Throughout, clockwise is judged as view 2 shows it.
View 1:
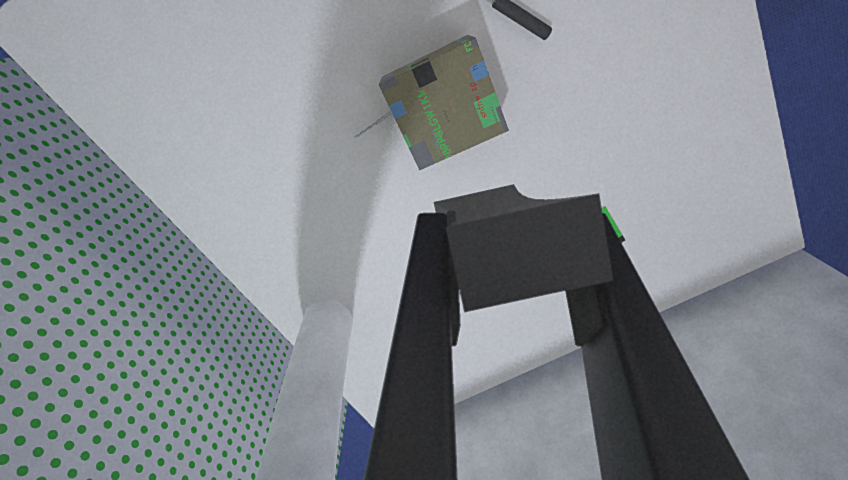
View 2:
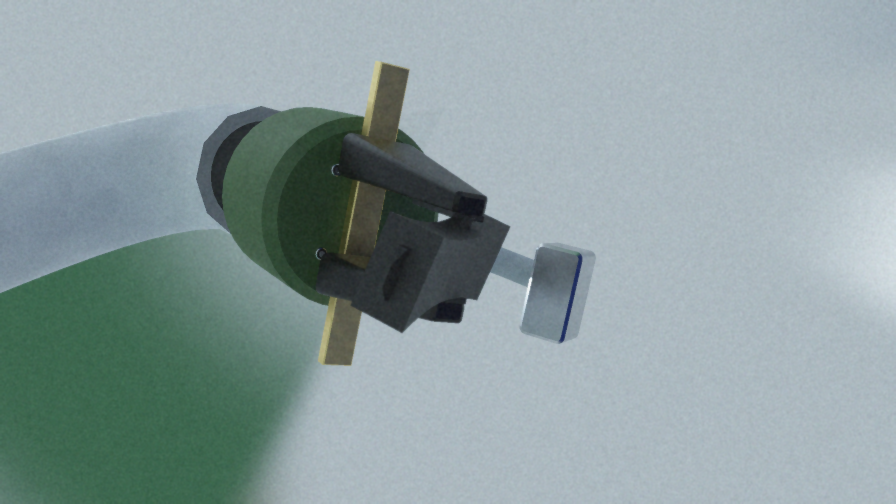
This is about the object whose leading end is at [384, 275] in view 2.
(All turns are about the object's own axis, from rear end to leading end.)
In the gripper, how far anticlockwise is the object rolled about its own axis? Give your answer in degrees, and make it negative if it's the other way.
-12

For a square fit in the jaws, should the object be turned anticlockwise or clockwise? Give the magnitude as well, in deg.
anticlockwise, 12°

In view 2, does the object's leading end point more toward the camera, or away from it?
toward
